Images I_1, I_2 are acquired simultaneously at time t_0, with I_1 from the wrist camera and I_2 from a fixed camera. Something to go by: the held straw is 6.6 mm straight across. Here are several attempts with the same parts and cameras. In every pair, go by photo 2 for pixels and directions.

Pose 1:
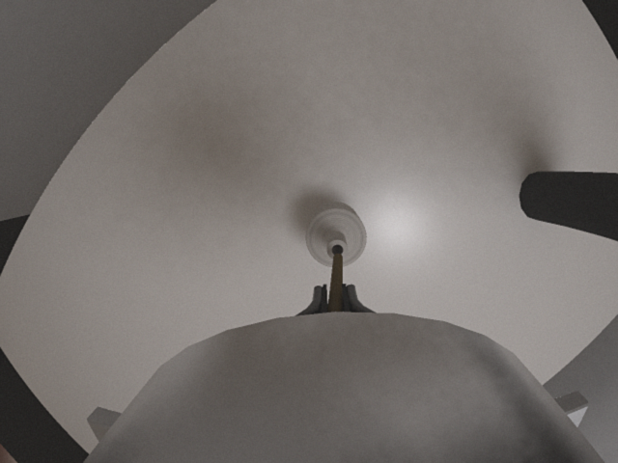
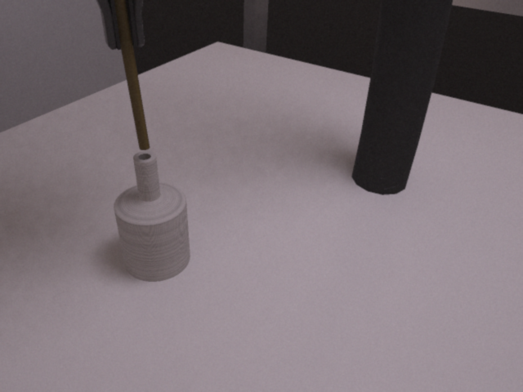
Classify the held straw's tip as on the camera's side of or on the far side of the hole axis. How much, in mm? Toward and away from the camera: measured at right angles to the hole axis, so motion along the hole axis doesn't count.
3.3 mm to the camera's side

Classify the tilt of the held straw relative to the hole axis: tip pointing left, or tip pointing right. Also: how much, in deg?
2° right

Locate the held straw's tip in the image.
(144, 147)

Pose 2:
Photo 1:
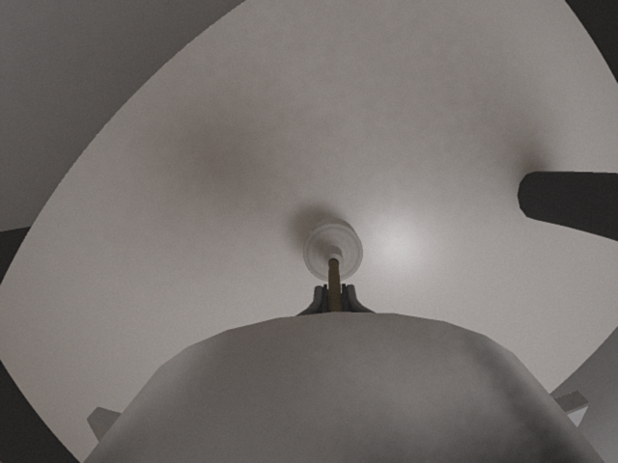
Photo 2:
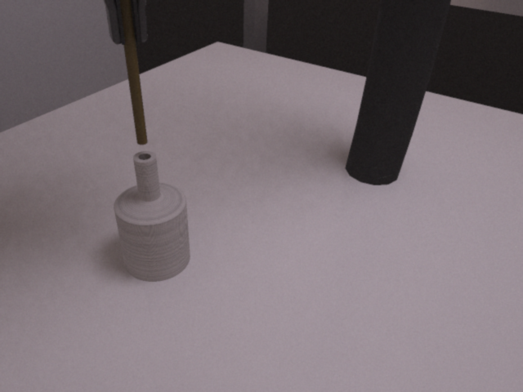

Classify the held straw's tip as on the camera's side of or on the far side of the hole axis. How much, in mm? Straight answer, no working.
1.8 mm to the far side

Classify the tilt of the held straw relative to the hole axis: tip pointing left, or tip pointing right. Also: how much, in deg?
0°

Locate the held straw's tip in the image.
(142, 142)

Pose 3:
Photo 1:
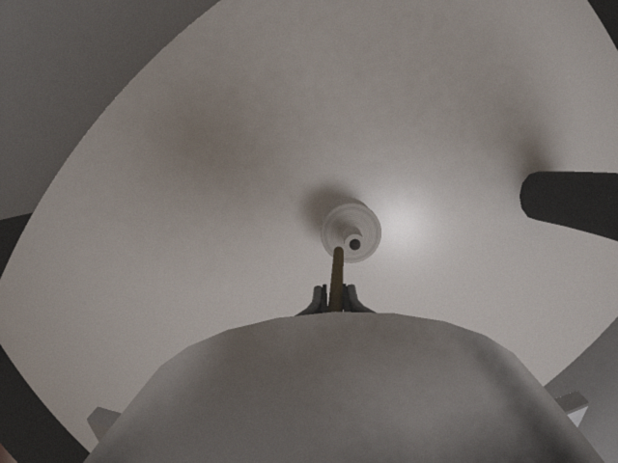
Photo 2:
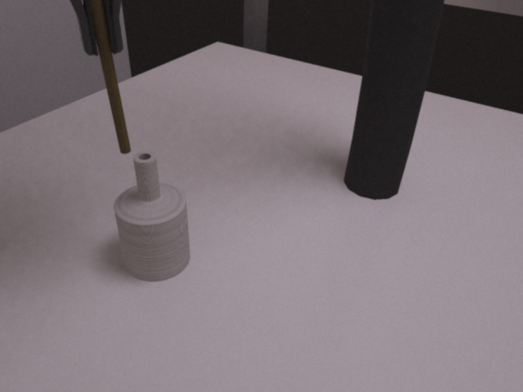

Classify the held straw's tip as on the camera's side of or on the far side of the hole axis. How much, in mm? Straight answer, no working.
3.7 mm to the camera's side

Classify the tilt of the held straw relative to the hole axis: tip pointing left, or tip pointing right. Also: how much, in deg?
2° right

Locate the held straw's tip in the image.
(125, 150)

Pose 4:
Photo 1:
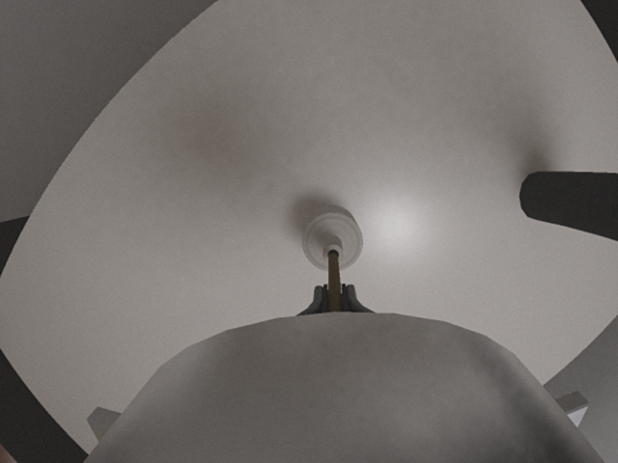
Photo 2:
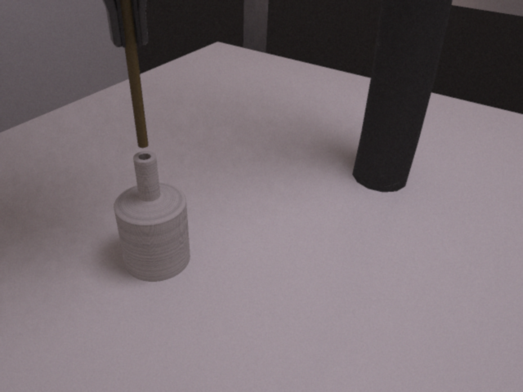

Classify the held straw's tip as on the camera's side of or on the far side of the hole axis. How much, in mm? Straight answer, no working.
0.0 mm

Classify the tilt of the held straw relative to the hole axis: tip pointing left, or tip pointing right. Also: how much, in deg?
0°

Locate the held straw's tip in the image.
(143, 145)

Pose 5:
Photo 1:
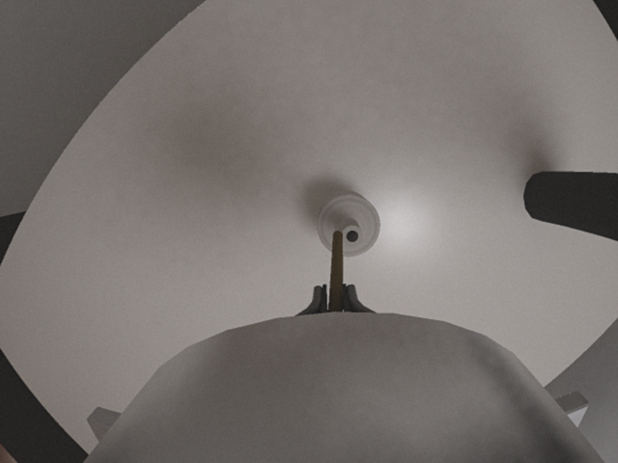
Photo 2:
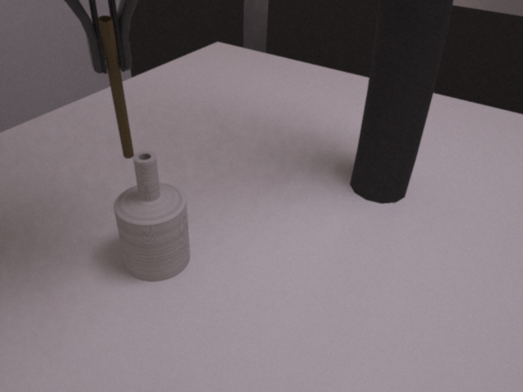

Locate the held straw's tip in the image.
(128, 154)
